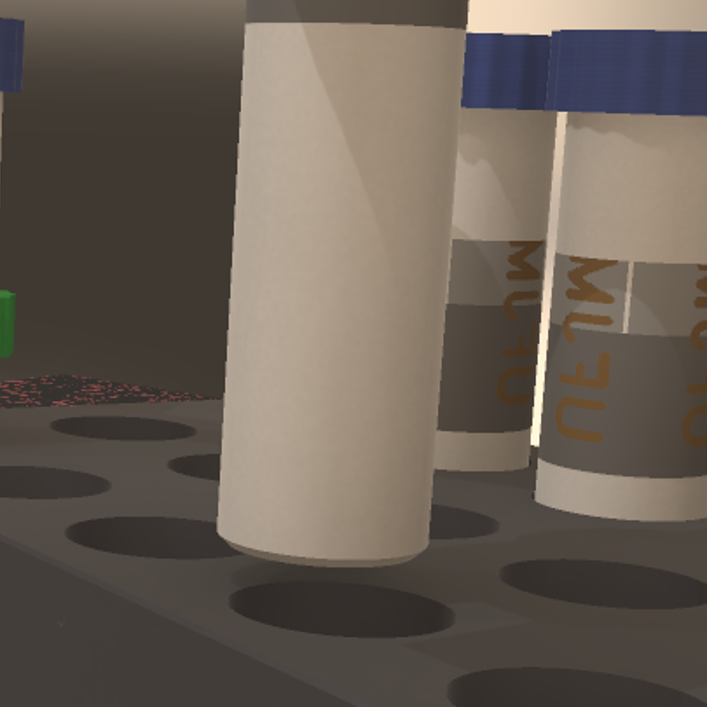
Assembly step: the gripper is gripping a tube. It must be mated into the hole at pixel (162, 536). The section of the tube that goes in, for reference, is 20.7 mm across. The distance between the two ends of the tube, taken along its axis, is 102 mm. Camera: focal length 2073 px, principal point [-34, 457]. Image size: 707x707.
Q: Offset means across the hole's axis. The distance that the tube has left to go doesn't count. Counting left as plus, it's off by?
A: -16.4 mm
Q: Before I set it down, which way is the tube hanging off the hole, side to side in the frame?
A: Right
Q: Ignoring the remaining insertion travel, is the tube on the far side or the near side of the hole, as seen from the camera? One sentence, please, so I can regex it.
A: It is on the near side.
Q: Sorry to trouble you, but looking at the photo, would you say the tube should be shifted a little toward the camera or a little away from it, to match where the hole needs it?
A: away
